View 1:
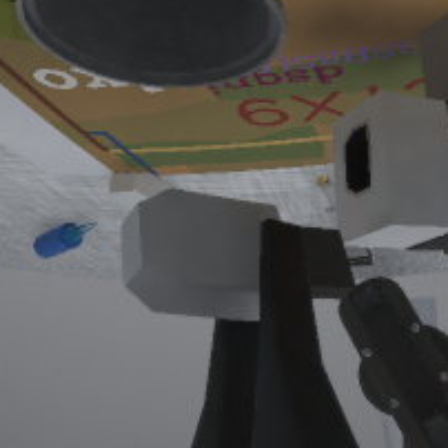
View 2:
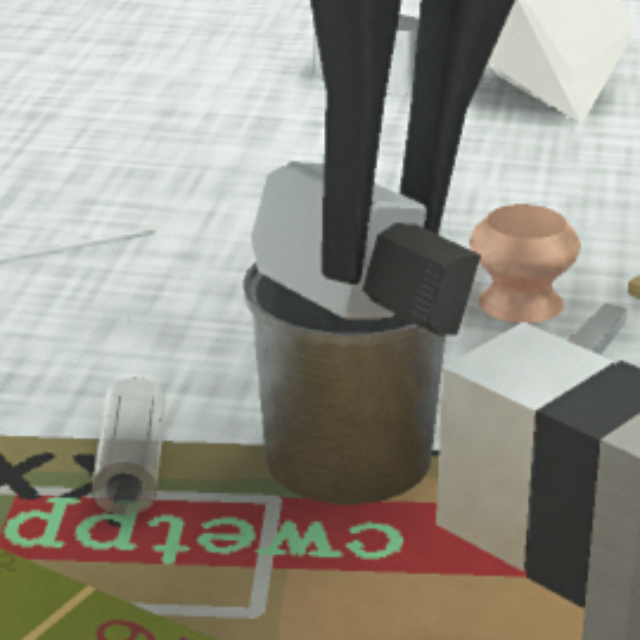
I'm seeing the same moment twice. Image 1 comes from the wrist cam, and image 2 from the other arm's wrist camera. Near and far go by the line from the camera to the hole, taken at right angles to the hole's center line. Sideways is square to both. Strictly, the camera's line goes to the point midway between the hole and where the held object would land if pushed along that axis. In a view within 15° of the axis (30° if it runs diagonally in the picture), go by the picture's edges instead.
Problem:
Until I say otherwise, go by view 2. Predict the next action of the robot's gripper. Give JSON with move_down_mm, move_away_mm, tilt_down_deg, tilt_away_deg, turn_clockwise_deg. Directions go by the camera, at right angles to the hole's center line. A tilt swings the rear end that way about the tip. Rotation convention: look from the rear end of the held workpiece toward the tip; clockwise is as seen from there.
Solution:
{"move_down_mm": 19.7, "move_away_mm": 15.6, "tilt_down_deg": 2, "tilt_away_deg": -3, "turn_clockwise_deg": 20}

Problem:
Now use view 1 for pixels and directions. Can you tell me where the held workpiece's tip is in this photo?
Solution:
[336, 268]

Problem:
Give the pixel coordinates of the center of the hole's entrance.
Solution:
[357, 161]

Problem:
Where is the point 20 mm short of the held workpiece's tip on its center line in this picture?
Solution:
[251, 261]

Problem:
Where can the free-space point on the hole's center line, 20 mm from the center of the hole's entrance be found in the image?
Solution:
[277, 149]

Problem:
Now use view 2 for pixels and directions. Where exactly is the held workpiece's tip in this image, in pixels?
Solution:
[453, 295]

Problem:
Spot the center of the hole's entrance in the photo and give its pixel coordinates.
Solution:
[477, 435]

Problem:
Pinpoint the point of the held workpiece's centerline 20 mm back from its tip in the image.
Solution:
[370, 254]

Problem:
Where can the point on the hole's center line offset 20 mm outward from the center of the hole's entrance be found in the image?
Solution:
[390, 393]

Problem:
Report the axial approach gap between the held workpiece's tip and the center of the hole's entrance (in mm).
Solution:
6.1 mm

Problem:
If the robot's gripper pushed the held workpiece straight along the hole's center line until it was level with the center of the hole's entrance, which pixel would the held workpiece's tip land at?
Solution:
[481, 308]

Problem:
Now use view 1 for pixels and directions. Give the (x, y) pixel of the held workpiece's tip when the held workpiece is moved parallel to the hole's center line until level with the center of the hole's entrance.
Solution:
[361, 269]

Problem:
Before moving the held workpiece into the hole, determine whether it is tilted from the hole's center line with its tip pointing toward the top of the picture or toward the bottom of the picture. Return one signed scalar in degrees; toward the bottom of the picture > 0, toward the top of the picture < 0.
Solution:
1
